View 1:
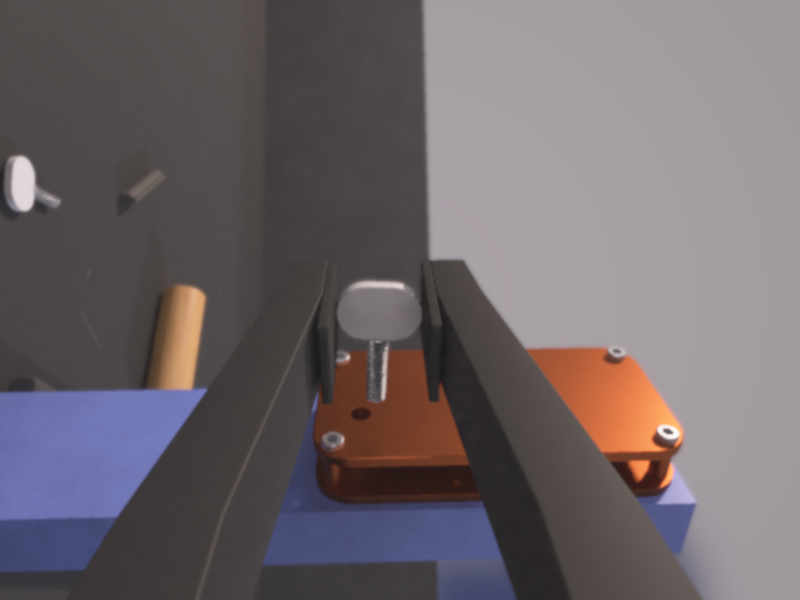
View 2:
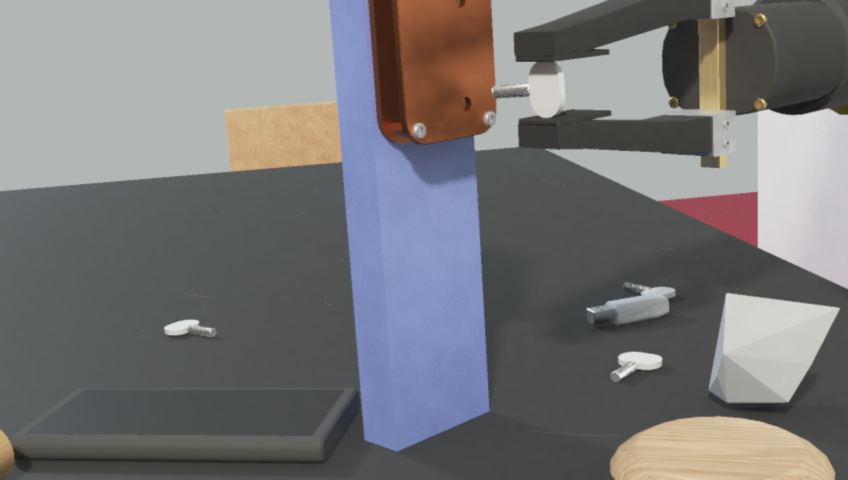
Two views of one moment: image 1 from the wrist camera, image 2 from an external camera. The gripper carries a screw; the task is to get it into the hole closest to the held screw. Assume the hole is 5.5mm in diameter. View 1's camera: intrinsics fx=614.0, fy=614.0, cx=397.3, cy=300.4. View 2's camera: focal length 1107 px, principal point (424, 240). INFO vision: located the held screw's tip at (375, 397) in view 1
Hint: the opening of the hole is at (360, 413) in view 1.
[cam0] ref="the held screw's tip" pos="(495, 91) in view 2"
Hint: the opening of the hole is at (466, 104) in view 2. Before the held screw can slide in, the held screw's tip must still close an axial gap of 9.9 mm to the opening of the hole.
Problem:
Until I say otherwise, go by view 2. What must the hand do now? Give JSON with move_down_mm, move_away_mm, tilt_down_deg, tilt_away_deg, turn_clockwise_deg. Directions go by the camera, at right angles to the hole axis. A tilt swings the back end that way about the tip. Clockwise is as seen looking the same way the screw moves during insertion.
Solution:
{"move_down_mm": 4.7, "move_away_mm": -5.3, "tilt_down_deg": 3, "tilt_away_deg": 1, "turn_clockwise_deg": 0}
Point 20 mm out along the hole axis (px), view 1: (358, 351)
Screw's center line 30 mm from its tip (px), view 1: (380, 291)
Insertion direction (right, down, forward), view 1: [0.00, 0.88, 0.47]
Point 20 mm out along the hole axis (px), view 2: (506, 105)
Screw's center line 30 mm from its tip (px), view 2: (558, 88)
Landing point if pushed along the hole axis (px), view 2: (476, 91)
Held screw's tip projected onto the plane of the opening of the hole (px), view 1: (376, 427)
